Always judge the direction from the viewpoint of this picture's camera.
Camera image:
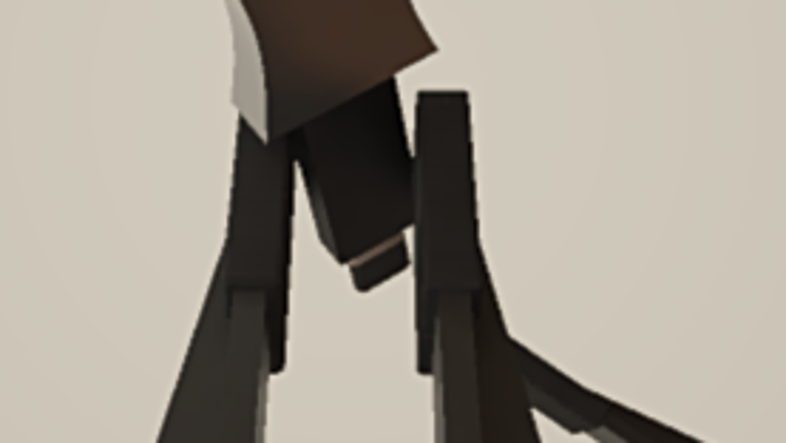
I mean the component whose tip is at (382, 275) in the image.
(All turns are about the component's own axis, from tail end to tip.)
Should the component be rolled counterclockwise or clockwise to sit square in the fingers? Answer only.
Clockwise
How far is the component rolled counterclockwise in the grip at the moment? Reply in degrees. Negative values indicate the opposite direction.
31
